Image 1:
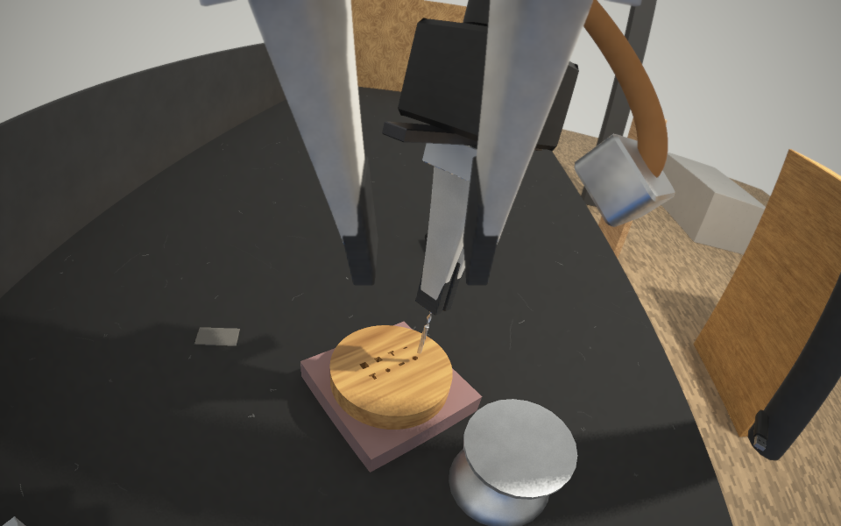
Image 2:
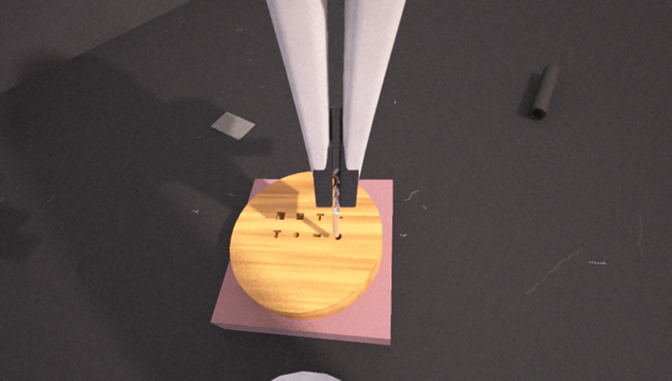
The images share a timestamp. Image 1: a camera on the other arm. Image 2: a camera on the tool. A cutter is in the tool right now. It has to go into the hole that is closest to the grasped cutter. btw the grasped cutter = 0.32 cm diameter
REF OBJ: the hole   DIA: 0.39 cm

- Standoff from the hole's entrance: 7.5 mm
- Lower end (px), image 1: x=419, y=352
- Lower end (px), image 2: x=335, y=234
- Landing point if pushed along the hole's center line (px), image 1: x=417, y=360
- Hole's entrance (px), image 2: x=337, y=236
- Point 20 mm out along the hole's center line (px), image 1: x=418, y=337
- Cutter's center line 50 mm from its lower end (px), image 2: x=335, y=171

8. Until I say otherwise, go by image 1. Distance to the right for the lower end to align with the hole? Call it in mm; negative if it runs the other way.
-2.2

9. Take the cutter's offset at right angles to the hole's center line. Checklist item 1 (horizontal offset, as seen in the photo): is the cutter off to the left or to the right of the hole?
Right
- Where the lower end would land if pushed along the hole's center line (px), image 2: x=337, y=241
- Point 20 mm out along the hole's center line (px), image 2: x=332, y=217

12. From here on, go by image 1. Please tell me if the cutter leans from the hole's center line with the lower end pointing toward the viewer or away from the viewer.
Toward

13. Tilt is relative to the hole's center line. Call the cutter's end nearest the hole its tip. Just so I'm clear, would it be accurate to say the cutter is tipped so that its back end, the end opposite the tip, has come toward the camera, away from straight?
No
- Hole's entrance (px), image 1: x=414, y=357

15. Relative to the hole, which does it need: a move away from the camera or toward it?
away

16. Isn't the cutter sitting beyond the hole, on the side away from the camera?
No

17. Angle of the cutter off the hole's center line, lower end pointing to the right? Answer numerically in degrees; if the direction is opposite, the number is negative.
-4

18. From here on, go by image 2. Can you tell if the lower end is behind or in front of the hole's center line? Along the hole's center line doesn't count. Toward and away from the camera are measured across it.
In front

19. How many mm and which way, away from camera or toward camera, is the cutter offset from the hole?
2.7 mm toward the camera.
